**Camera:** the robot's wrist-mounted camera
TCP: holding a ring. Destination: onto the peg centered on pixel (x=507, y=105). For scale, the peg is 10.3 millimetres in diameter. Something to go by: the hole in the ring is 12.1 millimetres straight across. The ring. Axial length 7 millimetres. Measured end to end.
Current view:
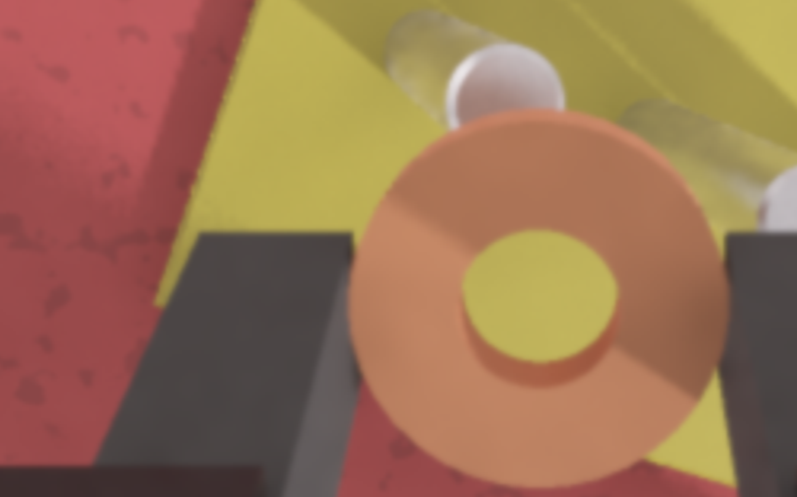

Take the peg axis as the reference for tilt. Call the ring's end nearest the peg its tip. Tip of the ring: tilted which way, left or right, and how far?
12° to the right

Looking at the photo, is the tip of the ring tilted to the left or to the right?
To the right.

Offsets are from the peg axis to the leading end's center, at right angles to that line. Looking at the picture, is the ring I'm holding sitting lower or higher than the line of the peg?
lower
